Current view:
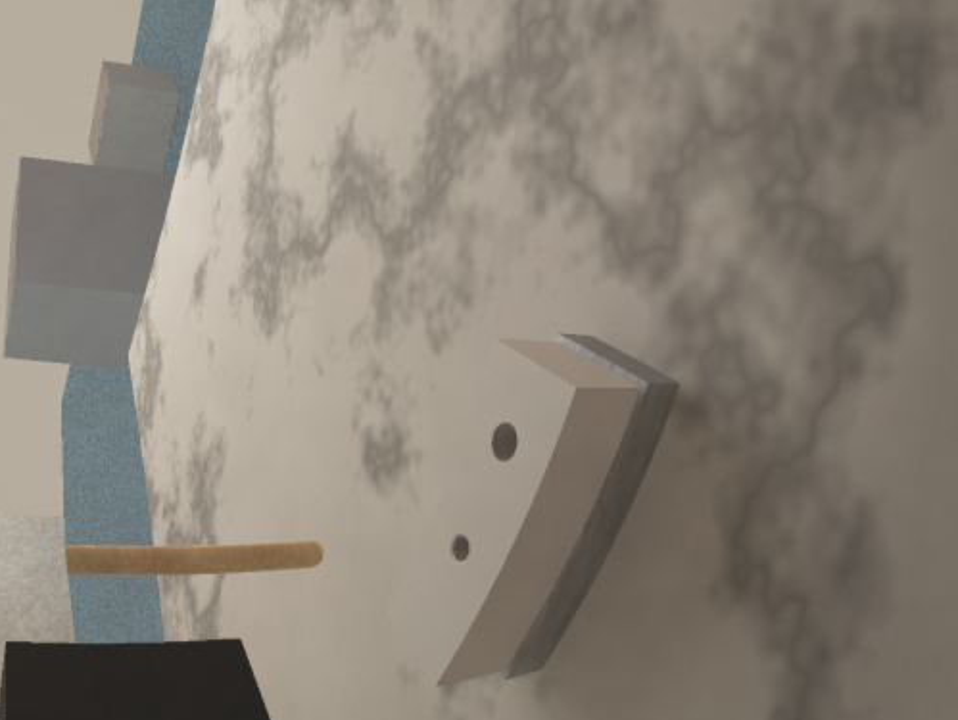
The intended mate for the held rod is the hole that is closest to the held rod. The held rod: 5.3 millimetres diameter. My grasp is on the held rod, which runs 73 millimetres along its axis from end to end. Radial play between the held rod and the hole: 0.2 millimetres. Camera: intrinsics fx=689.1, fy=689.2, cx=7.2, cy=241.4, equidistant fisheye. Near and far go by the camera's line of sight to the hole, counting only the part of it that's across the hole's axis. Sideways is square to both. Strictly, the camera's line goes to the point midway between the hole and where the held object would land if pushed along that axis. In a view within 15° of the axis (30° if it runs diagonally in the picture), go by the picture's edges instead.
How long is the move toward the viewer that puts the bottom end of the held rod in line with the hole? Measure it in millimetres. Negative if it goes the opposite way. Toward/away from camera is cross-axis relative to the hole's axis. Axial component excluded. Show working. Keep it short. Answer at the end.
Tip at [322, 553], hole at [459, 548]
Gap along the axis ≈ 39.0 mm
Pushed straight in, it lands at [473, 541]
Its miss has a component of 13.9 px toward the viewer
Scale that way ≈ 2.89 px/mm
Offset = 13.9 / 2.89 = 4.8 mm
So: -4.8

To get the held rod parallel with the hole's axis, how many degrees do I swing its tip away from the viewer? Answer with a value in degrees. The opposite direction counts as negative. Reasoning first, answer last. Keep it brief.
Tip at [322, 553]
30 mm back along its center line: [172, 560]
If it were straight, that would be at [173, 555]
The difference has a component of 1.2 px away from the viewer
At about 1.68 px/mm, that's 1.2 / 1.68 = 0.7 mm
Its back end leans asin(0.7 / 30) = 1° that way, so its tip points toward the viewer
So: 1

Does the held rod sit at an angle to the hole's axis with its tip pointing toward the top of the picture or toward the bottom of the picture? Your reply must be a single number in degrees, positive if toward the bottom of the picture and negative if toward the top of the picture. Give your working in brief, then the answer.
Tip at [322, 553]
30 mm back along its center line: [172, 560]
If it were straight, that would be at [173, 555]
The difference has a component of 5.3 px toward the bottom of the picture
At about 5.49 px/mm, that's 5.3 / 5.49 = 1.0 mm
Its back end leans asin(1.0 / 30) = 2° that way, so its tip points toward the top of the picture
So: -2

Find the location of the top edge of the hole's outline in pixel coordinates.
[459, 535]

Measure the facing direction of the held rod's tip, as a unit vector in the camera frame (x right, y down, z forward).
[1.00, 0.07, 0.02]
